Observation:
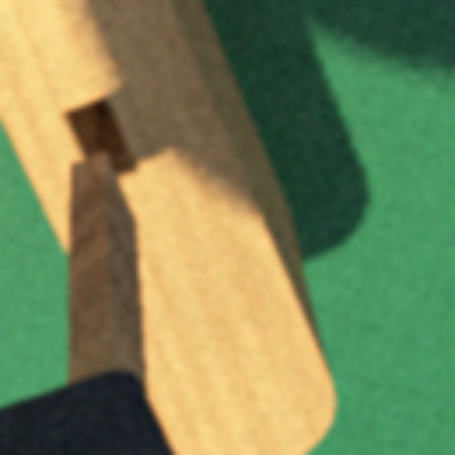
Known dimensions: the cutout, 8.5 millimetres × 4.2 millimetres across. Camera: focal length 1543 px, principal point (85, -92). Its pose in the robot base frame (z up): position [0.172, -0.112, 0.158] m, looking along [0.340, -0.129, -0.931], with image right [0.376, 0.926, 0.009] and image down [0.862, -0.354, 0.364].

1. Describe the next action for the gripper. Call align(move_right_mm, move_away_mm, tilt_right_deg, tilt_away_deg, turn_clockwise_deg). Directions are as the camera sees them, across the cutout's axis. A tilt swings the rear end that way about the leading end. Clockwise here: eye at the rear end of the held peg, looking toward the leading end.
align(0.0, -0.2, 0, 0, 0)
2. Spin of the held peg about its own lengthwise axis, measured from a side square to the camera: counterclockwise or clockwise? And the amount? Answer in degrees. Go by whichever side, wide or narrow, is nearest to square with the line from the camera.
Counterclockwise, 20°
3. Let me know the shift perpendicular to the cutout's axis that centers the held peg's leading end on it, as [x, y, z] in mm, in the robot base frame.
[-0.2, 0.1, 0.0]
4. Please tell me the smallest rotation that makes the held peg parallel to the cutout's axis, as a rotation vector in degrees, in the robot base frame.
[0, 0, 0]
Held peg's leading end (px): (103, 190)
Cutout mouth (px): (101, 143)
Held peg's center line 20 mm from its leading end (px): (107, 327)
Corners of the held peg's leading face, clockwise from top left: (69, 161), (105, 149), (136, 218), (101, 230)
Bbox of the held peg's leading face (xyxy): [69, 149, 136, 230]
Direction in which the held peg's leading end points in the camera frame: [0.00, -0.36, 0.93]
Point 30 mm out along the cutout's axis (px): (108, 342)
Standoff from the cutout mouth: 8.0 mm
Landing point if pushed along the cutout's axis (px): (101, 144)
